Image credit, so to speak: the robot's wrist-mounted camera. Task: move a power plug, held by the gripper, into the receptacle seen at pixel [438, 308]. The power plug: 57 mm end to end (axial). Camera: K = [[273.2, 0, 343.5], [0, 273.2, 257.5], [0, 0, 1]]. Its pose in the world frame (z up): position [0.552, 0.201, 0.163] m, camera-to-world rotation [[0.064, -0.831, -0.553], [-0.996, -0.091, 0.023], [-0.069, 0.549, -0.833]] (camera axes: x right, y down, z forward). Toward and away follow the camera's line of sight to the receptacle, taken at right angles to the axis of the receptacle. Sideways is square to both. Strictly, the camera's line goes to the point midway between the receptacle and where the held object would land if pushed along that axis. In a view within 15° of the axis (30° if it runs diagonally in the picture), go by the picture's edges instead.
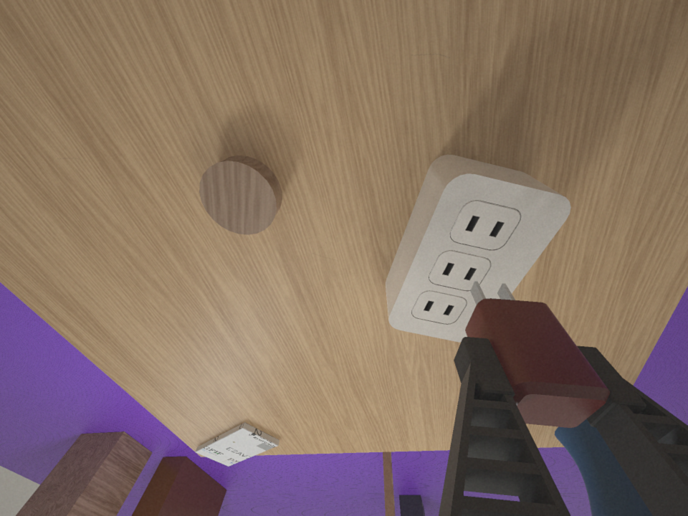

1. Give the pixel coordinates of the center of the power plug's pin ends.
(487, 286)
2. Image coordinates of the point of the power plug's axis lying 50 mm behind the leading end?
(541, 390)
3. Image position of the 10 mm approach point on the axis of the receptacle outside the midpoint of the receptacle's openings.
(442, 320)
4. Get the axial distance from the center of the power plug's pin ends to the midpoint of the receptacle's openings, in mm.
21.3 mm
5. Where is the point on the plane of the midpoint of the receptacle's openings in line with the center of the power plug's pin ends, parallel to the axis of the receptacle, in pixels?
(472, 261)
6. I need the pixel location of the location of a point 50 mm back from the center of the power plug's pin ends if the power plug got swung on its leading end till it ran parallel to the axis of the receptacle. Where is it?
(544, 386)
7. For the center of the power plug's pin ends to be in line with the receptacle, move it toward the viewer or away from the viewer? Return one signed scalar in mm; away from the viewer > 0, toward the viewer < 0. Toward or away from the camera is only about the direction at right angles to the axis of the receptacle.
+25.0
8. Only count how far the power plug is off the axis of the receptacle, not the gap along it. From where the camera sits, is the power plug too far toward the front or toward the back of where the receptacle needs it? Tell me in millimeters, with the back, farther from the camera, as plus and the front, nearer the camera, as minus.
-25.0 mm
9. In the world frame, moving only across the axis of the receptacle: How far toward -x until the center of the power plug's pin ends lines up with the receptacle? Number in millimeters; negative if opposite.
+35.5
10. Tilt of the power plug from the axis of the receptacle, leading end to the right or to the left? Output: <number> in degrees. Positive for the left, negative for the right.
-1
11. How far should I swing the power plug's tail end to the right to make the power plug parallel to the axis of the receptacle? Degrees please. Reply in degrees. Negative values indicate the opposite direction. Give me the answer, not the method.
+1
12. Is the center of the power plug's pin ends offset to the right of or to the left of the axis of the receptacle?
right
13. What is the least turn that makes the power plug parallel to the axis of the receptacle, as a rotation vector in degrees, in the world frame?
[0, 3, 0]
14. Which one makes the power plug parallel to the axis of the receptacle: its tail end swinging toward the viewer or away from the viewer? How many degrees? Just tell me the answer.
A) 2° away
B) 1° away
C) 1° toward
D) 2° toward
D
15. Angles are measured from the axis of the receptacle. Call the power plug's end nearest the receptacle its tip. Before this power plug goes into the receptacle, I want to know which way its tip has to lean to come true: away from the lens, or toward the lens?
Away from the lens
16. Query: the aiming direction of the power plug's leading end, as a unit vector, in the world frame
[0.05, 0.00, -1.00]
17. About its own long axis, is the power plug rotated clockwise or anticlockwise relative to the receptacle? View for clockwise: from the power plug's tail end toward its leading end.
anticlockwise
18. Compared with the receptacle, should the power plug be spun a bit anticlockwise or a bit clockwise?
clockwise
